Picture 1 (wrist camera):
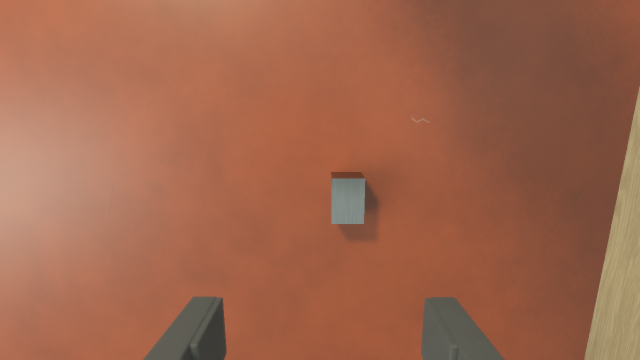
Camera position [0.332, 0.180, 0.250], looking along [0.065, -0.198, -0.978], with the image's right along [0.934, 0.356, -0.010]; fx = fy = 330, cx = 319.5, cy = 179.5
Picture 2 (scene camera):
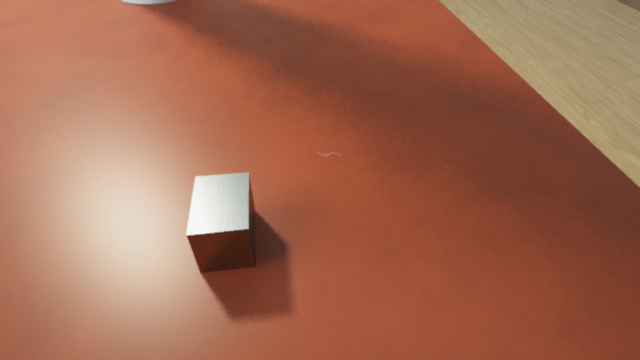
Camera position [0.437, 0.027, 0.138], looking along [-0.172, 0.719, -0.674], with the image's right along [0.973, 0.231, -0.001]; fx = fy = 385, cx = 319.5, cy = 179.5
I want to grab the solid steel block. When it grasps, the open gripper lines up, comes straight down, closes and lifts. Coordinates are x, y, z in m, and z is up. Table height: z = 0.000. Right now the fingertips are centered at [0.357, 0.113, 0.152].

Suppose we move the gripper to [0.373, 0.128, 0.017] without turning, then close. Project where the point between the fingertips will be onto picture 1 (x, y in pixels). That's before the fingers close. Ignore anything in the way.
[351, 197]

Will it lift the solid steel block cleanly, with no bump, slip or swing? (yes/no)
yes

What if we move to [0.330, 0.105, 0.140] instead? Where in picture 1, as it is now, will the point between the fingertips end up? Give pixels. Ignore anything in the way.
[244, 299]

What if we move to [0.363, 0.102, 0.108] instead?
[326, 289]

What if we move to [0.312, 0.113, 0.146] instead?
[199, 271]
